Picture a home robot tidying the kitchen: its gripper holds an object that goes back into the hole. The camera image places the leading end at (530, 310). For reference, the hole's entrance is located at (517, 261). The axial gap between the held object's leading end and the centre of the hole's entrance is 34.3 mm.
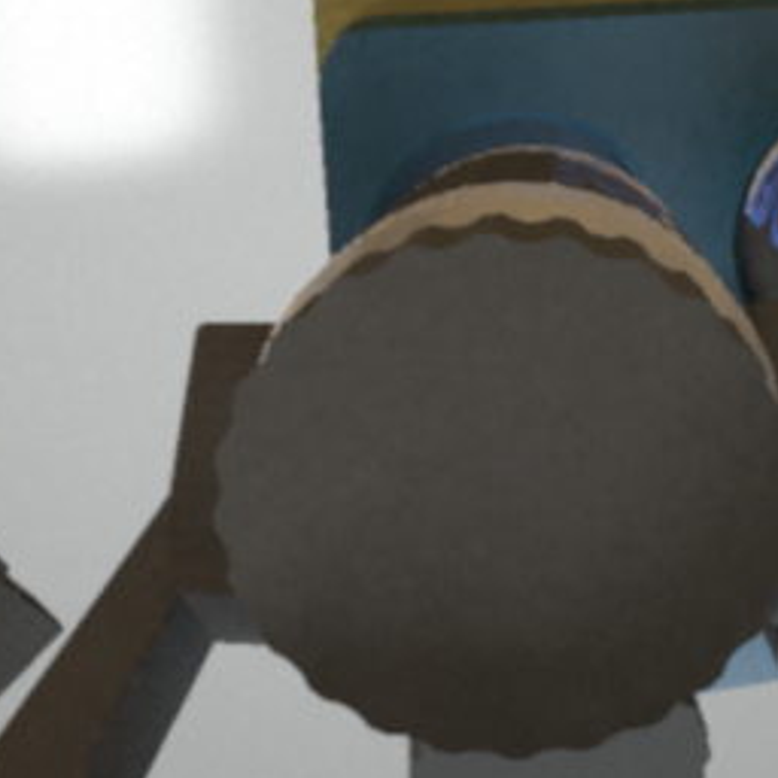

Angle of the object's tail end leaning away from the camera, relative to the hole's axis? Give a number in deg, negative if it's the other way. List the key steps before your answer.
Leading end at (530, 310)
50 mm back along its center line: (518, 411)
If it were straight, that would be at (582, 485)
The difference has a component of 82.4 px toward the camera
At about 7.78 px/mm, that's 82.4 / 7.78 = 10.6 mm
Its tail end leans asin(10.6 / 50) = 12° that way, so its leading end points away from the camera
Answer: -12
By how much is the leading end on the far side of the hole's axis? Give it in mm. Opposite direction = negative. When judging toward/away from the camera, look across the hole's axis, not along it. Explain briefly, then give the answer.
Leading end at (530, 310), hole at (517, 261)
Gap along the axis ≈ 34.3 mm
Pushed straight in, it lands at (508, 237)
Its miss has a component of 26.2 px toward the camera
Scale that way ≈ 5.14 px/mm
Offset = 26.2 / 5.14 = 5.1 mm
Answer: -5.1
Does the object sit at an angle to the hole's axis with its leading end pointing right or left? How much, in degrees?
right, 5°
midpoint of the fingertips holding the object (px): (517, 357)
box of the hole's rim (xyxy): [372, 122, 658, 389]
